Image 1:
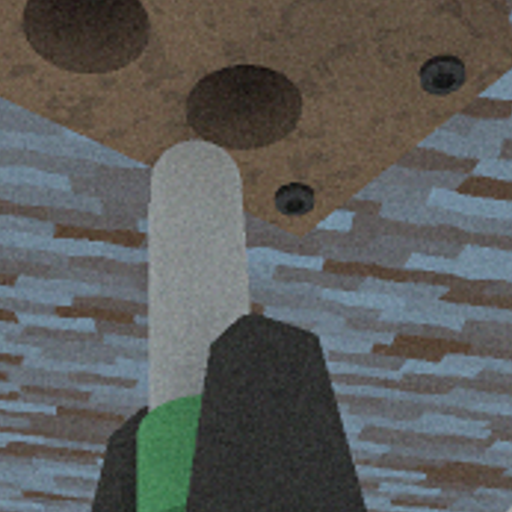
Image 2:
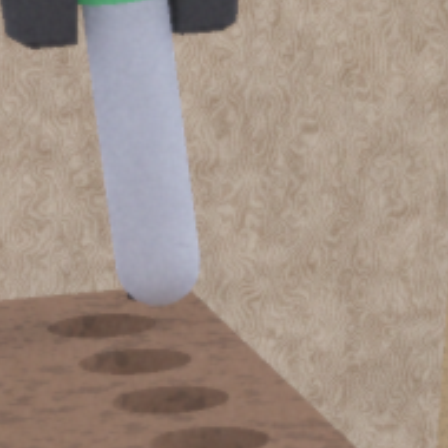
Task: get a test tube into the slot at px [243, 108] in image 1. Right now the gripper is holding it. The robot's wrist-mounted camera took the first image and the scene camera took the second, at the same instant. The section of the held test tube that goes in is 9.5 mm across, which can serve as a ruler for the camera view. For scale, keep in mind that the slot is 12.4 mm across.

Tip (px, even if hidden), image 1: (194, 155)
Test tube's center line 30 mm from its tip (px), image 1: (202, 381)
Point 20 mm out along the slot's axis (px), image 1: (249, 258)
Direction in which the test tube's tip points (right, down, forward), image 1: [-0.03, -0.75, 0.66]
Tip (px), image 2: (163, 303)
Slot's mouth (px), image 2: (102, 325)
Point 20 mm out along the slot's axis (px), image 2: (92, 151)
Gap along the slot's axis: 2.2 mm
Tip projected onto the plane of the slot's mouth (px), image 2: (164, 322)
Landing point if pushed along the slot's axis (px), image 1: (194, 140)
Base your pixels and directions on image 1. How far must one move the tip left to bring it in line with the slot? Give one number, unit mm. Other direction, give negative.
-5.3
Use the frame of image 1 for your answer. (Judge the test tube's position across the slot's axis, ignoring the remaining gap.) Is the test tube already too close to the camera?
No
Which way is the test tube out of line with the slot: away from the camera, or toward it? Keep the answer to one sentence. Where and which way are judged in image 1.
It is out of line away from the camera.
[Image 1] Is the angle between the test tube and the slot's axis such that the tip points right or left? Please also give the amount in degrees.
Left, 2°
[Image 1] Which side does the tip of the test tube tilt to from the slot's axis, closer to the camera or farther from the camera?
Farther
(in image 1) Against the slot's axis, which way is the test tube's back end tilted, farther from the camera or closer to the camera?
Closer
